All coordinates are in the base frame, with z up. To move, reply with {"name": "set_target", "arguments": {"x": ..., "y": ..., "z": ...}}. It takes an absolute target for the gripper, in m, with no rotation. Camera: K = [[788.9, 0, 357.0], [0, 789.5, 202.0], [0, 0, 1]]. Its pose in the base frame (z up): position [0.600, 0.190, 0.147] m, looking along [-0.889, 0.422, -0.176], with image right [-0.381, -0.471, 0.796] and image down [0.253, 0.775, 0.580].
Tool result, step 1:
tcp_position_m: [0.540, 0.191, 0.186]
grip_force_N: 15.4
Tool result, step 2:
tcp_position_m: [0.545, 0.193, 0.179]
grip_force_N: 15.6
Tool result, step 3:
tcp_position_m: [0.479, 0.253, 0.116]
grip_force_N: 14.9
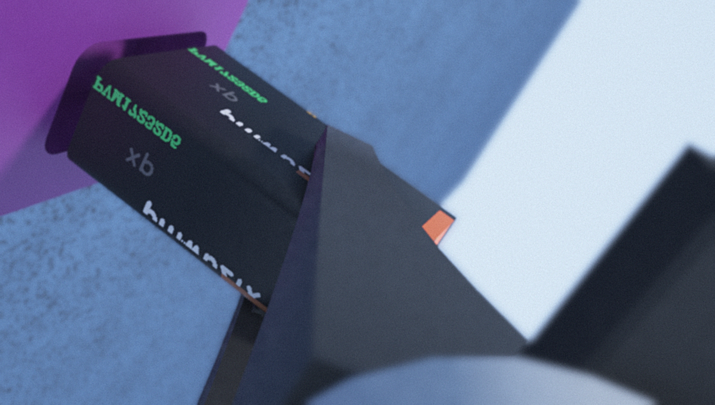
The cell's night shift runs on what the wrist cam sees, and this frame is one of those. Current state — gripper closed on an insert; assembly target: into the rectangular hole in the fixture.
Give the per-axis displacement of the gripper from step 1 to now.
[-0.061, 0.062, -0.070]
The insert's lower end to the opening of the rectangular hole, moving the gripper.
{"name": "set_target", "arguments": {"x": 0.480, "y": 0.253, "z": 0.113}}
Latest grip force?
14.9 N
